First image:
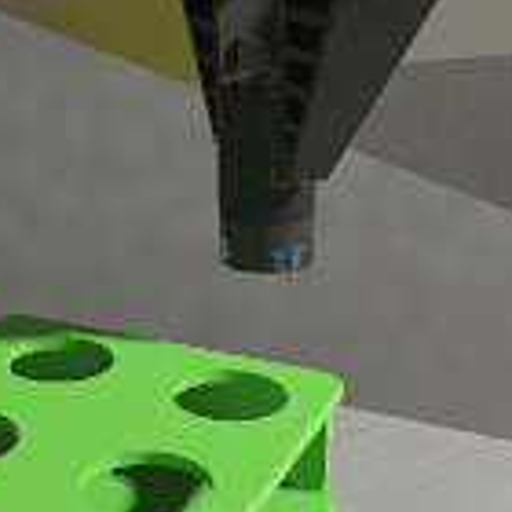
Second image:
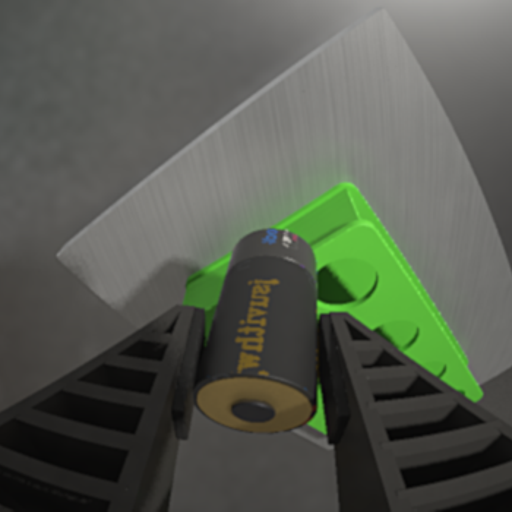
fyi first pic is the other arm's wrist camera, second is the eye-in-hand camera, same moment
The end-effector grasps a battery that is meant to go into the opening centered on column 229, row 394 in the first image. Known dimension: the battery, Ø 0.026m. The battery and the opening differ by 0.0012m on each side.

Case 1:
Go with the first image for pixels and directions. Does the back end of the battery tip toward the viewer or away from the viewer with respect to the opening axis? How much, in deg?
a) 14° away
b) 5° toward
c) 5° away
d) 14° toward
c

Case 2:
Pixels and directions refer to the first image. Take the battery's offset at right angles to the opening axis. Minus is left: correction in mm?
-8.5 mm

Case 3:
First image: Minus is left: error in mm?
8.5 mm

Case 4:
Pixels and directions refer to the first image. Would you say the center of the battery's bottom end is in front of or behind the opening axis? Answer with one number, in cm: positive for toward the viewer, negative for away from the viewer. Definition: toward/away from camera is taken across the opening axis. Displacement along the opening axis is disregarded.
-3.98

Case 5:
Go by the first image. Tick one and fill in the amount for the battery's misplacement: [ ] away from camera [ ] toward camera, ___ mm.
Away from camera, 39.8 mm

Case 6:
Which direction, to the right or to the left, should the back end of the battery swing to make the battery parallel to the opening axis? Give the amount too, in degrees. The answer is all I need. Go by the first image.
2° right
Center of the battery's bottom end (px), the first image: [267, 261]
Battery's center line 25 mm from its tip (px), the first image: [266, 170]
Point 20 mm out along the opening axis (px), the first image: [232, 316]
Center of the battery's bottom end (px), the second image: [273, 263]
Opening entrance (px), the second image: [343, 286]
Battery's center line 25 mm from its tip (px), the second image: [265, 323]
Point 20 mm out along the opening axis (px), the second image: [352, 322]
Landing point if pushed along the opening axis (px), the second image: [272, 227]
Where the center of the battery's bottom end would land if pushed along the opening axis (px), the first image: [265, 332]
